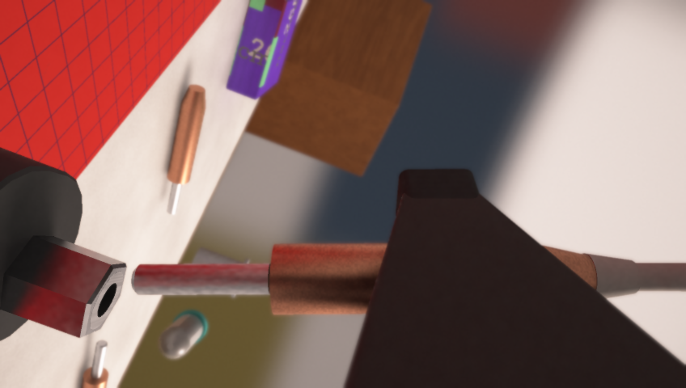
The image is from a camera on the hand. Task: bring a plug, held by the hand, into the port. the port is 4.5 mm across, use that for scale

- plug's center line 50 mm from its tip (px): (520, 277)
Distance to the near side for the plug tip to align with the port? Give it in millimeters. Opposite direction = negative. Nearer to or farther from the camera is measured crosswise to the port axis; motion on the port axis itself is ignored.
1
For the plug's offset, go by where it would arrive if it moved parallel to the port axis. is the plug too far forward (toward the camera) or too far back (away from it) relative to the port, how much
too far back, 1 mm
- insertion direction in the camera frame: [-0.93, -0.36, -0.04]
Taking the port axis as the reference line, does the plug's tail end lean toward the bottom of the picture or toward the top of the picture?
up
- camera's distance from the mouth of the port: 7.3 cm
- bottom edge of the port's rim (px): (98, 317)
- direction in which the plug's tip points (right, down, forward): [-1.00, 0.00, -0.01]
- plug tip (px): (135, 279)
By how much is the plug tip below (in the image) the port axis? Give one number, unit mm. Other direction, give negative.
-4
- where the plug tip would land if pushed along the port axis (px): (121, 274)
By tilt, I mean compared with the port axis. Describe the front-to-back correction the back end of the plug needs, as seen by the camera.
Leaning away from the camera
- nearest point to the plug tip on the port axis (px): (120, 305)
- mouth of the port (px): (106, 299)
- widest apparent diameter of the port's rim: 38 px
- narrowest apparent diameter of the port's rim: 10 px
